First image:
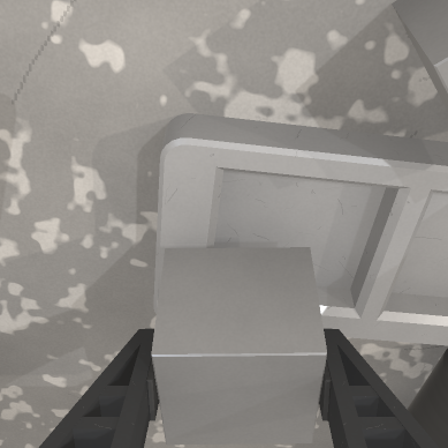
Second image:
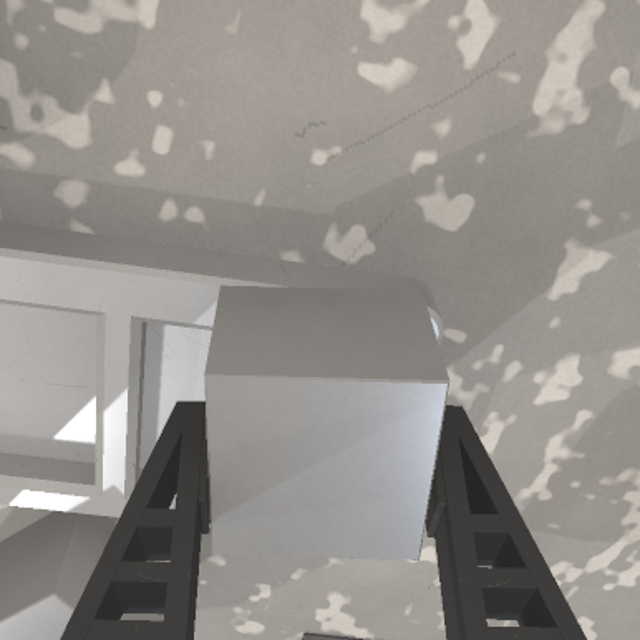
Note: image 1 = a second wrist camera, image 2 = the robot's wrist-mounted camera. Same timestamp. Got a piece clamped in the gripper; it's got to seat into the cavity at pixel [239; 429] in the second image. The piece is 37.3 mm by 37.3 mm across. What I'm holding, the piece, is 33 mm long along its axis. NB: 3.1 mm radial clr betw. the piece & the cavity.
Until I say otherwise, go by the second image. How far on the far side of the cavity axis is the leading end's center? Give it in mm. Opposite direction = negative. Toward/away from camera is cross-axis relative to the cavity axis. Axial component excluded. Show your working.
The second image: leading end at [316, 374], cavity at [239, 429]
The first image: leading end at [237, 296], cavity at [296, 251]
Let g be the gap along the axis, d the offset away from the second image's camera, and s the offset to the right in the second image
s ≈ 15.7 mm
In the second image it looks -12.1 mm out along the axis: 0.58 g + 0.81 d - 0.06 s = -12.1
In the first image it looks 10.5 mm out along the axis: 0.67 g - 0.73 d - 0.11 s = 10.5
Solving: g = 1.8 mm, d = -15.1 mm
Answer: -15.1

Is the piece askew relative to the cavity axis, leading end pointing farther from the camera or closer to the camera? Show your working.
Leading end at [316, 374]
30 mm back along its center line: [320, 464]
If it were straight, that would be at [322, 467]
The difference has a component of 3.7 px closer to the camera
At about 4.65 px/mm, that's 3.7 / 4.65 = 0.8 mm
Its rear end leans asin(0.8 / 30) = 2° that way, so its leading end points farther from the camera
Answer: Farther

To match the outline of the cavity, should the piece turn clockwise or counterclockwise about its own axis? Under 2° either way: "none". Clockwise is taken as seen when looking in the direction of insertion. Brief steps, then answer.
Across its leading end, its midline runs from [222, 372] to [410, 376]
Matched to the cavity, that would run from [223, 362] to [408, 386]
So it's rolled about 7° counterclockwise
Answer: Clockwise

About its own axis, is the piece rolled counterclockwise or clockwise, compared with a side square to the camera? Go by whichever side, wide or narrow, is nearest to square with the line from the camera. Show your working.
Across its leading end, its midline runs from [222, 372] to [410, 376]
Square to the camera, that would run from [223, 379] to [410, 369]
So it's rolled about 5° clockwise
Answer: Clockwise

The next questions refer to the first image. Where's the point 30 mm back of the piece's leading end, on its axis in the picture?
[239, 391]

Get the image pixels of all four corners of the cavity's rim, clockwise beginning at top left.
[223, 174], [400, 193], [355, 313], [207, 300]

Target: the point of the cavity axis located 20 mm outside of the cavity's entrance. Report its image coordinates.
[303, 308]

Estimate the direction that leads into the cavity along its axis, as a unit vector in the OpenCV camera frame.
[0.00, -0.62, 0.78]

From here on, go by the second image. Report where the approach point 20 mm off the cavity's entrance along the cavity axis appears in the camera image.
[235, 490]

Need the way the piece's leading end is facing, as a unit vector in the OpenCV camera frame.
[0.02, -0.59, 0.81]

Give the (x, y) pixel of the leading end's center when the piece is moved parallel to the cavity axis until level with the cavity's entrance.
[316, 370]

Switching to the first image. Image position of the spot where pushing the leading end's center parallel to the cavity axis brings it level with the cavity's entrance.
[237, 291]

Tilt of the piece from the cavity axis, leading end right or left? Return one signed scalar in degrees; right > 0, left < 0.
-1
